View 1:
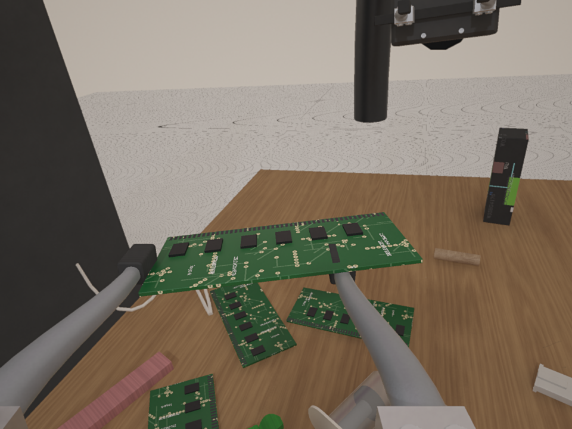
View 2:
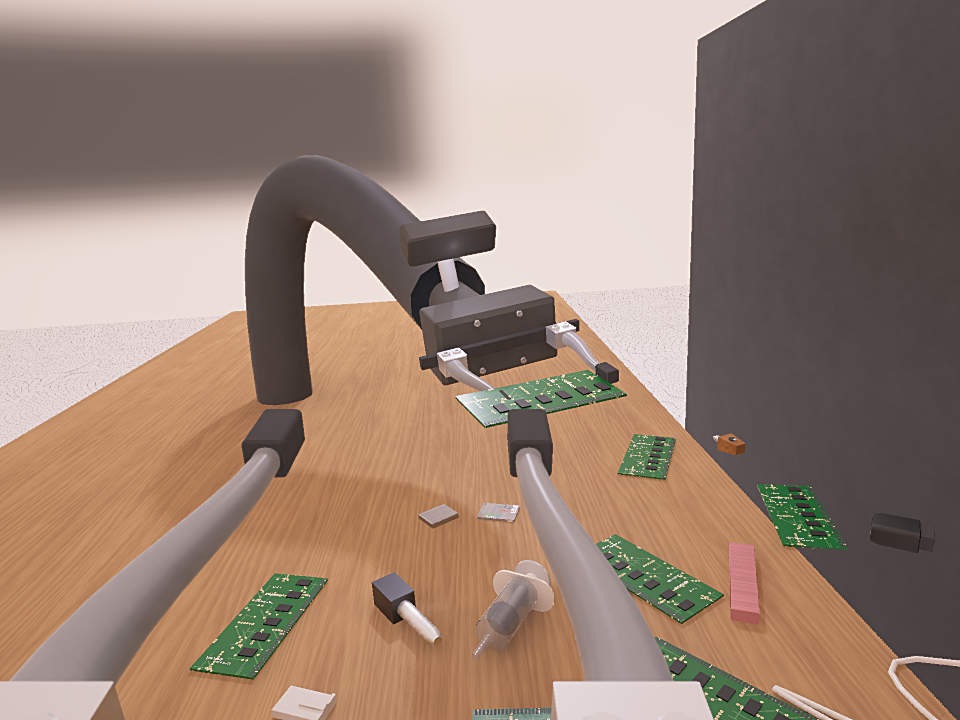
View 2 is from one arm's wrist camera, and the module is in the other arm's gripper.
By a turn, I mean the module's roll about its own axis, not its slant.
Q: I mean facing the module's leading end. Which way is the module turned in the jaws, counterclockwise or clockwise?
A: clockwise
